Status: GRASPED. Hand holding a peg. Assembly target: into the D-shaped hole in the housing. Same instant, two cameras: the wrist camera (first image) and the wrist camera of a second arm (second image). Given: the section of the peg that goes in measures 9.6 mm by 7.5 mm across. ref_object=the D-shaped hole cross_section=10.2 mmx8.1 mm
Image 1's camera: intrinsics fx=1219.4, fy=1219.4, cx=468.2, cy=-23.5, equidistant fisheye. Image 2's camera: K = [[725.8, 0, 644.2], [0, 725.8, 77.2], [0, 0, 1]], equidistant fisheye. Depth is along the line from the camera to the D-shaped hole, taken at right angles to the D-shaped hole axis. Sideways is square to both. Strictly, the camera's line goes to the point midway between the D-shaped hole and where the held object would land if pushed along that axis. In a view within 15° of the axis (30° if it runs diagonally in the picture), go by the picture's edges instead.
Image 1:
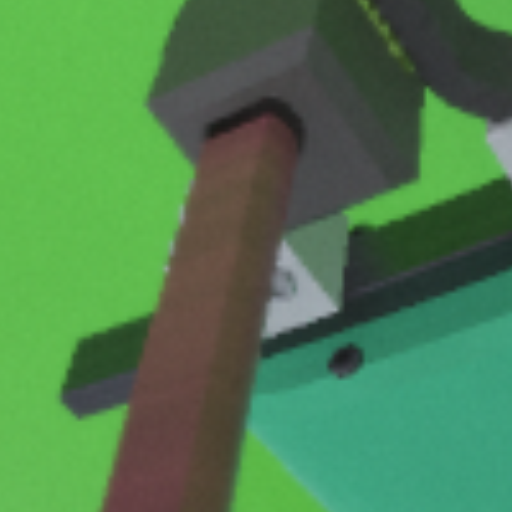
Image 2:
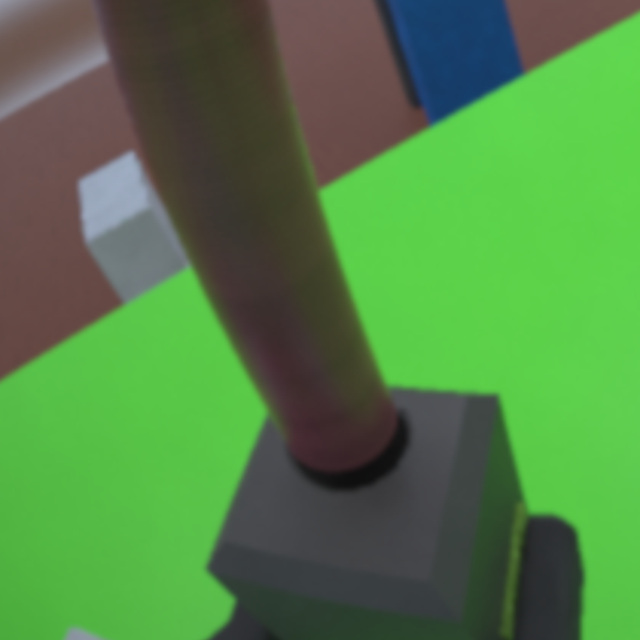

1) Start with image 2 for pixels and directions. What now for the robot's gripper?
It's lined up and straight, so slide it straight in.
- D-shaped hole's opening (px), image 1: [254, 135]
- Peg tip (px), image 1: [250, 148]
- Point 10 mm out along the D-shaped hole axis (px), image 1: [238, 196]
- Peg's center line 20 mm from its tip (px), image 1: [217, 285]
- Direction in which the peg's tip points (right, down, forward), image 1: [0.00, -0.48, 0.88]
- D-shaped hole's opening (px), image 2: [347, 436]
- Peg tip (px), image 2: [339, 420]
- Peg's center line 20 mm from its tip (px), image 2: [254, 231]
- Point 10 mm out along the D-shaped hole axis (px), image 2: [310, 358]
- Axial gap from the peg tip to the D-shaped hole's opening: 2.2 mm
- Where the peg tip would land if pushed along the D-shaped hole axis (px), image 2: [347, 436]
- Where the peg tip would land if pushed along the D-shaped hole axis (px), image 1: [253, 135]
